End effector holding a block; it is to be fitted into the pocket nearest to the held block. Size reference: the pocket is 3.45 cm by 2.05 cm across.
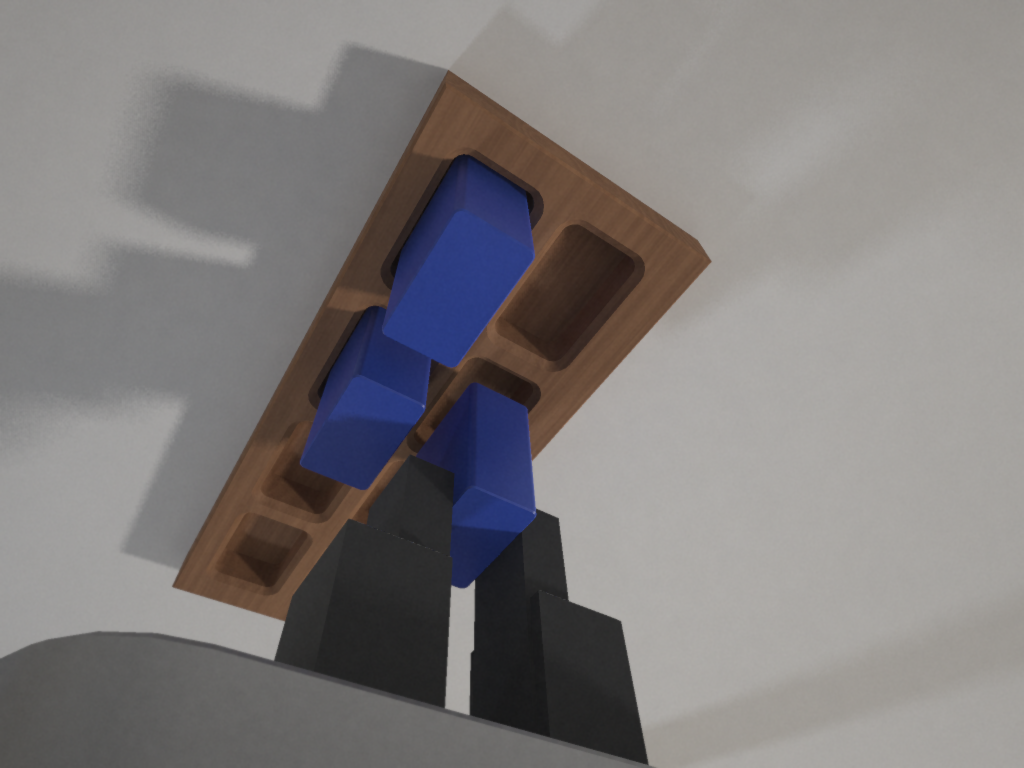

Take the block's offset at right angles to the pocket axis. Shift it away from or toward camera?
Toward
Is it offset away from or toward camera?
Away
